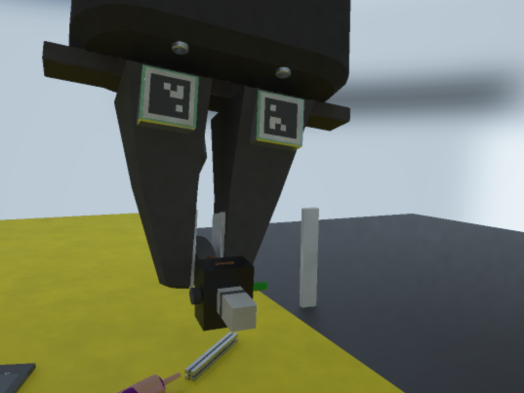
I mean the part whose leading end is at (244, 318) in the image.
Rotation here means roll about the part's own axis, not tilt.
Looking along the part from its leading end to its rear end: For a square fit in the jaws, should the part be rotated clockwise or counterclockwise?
Clockwise
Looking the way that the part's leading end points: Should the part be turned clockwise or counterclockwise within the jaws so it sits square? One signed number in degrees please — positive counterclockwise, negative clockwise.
8
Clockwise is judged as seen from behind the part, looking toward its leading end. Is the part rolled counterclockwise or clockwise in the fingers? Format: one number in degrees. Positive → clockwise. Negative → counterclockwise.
8
